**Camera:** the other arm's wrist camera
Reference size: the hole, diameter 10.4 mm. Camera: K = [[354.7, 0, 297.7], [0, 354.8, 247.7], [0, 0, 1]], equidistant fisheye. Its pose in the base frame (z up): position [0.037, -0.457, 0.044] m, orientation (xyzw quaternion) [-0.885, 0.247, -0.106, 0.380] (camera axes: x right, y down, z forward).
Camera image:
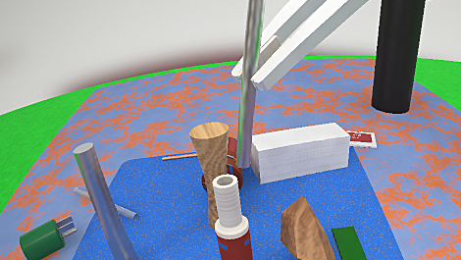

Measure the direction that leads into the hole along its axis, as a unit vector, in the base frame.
[0.00, 0.00, -1.00]
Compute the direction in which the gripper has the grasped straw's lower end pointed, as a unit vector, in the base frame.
[-0.14, 0.02, -0.99]
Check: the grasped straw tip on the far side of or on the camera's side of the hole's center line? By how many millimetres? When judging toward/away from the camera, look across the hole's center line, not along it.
Far side, 6.9 mm
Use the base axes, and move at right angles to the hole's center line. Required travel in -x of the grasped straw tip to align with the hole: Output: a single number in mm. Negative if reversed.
13.9
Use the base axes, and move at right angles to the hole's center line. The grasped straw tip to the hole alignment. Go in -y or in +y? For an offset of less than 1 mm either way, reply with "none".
-y
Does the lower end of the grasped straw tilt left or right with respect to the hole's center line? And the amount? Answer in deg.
Left, 8.1°
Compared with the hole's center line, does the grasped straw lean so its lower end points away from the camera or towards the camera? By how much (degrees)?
Towards, 1.6°
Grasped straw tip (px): (243, 164)
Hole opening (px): (224, 180)
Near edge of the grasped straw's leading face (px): (243, 168)
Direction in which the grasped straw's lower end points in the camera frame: [-0.13, 0.76, 0.64]
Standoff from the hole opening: 5.6 mm
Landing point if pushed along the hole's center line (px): (243, 172)
